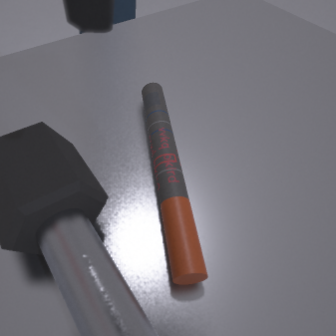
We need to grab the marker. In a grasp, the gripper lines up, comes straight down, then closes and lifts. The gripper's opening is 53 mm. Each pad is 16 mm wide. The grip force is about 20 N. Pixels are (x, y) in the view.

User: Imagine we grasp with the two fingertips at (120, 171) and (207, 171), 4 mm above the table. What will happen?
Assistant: It's held firmly, and lifts cleanly.
